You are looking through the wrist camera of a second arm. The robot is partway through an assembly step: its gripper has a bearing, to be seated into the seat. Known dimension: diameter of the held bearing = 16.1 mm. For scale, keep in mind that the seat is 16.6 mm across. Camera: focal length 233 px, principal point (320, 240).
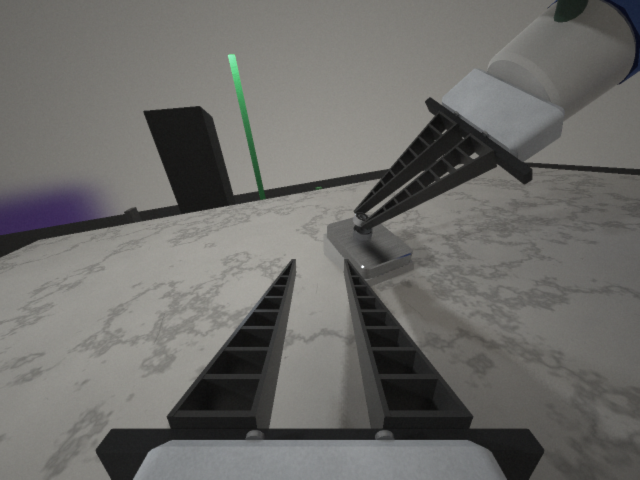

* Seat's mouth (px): (363, 229)
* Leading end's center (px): (360, 222)
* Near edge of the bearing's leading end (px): (359, 226)
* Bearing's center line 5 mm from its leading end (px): (361, 218)
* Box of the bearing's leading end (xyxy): [352, 217, 367, 227]
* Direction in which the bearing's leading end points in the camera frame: [-0.25, 0.72, 0.64]
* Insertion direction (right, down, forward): [0.00, 0.79, 0.61]
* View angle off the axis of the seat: 55.7°
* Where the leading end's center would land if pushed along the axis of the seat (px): (359, 224)

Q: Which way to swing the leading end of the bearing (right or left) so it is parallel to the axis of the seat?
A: Right

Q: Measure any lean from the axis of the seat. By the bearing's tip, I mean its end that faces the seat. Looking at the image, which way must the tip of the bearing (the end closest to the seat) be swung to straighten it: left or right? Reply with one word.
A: right

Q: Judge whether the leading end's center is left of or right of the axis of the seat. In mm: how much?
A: 4.0 mm left

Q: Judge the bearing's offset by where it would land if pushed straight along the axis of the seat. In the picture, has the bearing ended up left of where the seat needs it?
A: Yes

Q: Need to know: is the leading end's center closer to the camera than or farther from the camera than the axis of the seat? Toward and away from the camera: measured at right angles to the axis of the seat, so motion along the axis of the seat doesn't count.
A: Farther
